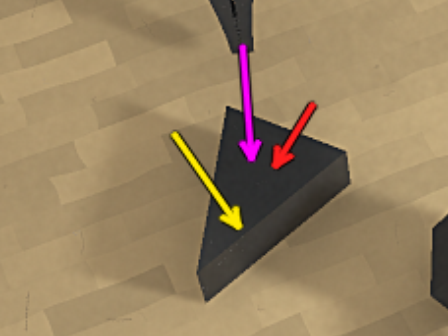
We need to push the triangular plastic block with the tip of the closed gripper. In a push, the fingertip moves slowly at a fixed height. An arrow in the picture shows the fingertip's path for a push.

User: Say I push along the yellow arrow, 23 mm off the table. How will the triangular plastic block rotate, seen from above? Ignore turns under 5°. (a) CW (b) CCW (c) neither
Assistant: b
